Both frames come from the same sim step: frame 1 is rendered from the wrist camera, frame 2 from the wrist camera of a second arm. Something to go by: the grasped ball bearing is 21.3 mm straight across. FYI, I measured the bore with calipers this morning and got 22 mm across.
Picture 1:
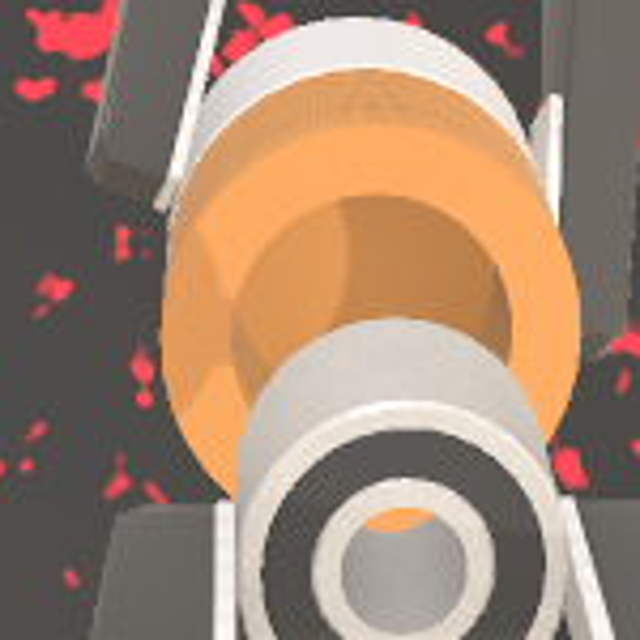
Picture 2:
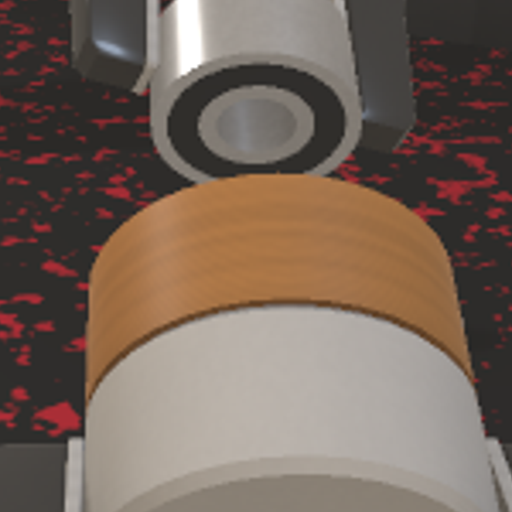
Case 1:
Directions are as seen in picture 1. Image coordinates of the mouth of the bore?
[372, 335]
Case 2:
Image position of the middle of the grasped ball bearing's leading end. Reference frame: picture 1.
[390, 473]
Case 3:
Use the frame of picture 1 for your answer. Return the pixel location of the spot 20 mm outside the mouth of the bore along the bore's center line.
[393, 492]
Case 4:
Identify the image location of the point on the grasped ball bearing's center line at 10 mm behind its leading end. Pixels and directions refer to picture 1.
[403, 568]
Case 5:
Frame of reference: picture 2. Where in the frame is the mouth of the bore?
[270, 292]
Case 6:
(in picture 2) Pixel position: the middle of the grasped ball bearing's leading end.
[256, 125]
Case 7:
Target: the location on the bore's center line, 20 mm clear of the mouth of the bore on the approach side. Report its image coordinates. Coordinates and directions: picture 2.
[255, 107]
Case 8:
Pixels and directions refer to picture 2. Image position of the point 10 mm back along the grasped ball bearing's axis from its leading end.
[249, 46]
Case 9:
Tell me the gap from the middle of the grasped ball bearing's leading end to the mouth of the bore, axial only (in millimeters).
17.8
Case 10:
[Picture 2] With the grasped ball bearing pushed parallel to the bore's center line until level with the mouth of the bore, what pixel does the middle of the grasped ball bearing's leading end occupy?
[270, 292]
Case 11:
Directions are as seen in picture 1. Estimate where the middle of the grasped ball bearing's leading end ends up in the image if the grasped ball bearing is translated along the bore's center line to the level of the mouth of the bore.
[372, 335]
